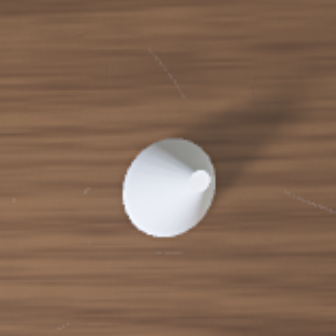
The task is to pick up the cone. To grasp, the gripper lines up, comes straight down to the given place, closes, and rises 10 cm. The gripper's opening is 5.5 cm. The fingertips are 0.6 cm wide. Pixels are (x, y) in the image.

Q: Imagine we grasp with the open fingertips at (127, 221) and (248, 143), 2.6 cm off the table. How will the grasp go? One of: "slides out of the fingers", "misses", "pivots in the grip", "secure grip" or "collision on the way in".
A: secure grip
